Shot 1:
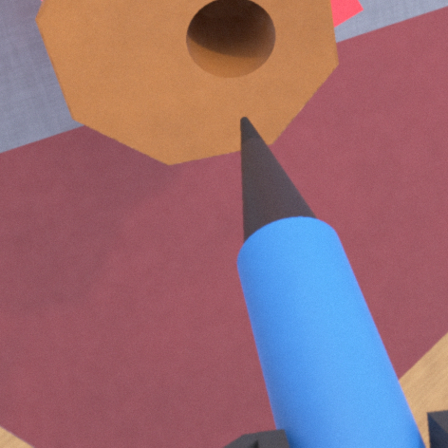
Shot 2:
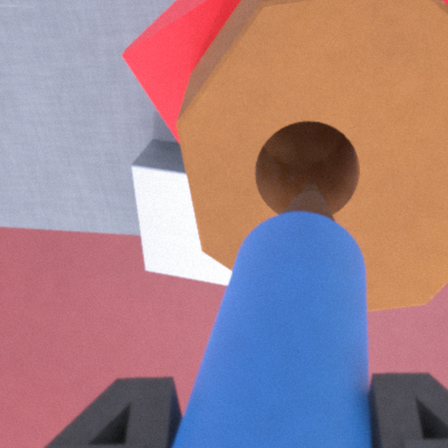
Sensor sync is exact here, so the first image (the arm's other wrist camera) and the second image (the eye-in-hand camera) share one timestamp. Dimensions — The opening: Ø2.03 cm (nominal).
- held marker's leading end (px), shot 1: (244, 119)
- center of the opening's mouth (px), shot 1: (231, 38)
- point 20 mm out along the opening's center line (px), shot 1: (238, 82)
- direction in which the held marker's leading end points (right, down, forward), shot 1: [-0.17, -0.55, 0.82]
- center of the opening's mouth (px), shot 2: (307, 173)
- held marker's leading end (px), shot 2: (312, 188)
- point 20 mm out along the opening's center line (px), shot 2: (312, 214)
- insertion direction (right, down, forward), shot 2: [0.00, -0.55, 0.83]
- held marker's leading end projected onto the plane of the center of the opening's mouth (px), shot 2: (306, 141)
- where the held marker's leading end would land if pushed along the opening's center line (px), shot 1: (234, 62)
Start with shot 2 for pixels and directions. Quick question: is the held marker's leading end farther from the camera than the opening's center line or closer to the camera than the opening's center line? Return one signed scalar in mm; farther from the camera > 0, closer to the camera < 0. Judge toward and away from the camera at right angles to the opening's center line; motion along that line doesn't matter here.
-6
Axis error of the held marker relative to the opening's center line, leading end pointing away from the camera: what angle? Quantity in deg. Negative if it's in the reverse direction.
5
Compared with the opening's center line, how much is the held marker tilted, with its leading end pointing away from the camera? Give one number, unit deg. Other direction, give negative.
5
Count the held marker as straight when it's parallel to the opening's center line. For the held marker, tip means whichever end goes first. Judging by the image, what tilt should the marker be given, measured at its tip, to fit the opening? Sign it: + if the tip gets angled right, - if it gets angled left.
-5°
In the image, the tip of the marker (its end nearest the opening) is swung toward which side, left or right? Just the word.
right
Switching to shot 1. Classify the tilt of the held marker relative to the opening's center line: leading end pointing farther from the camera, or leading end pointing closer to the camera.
closer
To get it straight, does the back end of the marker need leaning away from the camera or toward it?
Toward the camera
